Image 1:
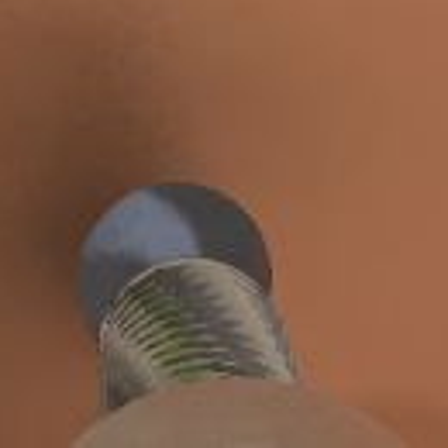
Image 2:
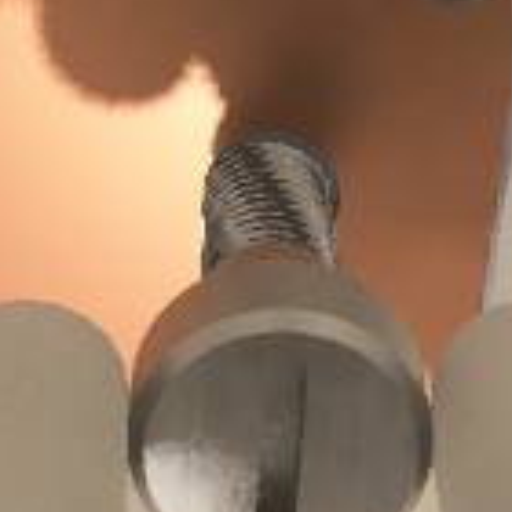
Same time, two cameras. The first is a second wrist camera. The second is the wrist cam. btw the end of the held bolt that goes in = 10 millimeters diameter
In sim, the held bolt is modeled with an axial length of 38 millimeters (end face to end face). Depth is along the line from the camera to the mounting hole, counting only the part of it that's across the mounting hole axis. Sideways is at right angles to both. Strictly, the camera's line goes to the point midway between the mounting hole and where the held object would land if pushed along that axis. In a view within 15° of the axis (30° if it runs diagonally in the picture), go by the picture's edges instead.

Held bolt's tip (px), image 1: [191, 346]
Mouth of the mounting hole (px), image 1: [174, 280]
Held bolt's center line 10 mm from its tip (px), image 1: [204, 420]
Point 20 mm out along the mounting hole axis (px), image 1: [245, 421]
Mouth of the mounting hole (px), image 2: [271, 195]
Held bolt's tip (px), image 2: [265, 198]
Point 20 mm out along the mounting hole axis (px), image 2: [248, 312]
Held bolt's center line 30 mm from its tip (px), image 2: [277, 392]
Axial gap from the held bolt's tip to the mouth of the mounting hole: 4.8 mm
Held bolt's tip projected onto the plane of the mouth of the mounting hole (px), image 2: [270, 172]
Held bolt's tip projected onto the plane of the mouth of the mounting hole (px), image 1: [176, 315]
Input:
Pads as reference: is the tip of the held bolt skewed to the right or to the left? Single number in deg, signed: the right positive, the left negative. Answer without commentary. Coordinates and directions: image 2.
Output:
0
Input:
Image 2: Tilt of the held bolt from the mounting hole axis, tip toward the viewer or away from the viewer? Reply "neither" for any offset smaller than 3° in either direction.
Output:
neither
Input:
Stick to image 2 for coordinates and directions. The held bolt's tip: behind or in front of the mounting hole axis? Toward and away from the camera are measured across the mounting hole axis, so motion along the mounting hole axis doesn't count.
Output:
In front
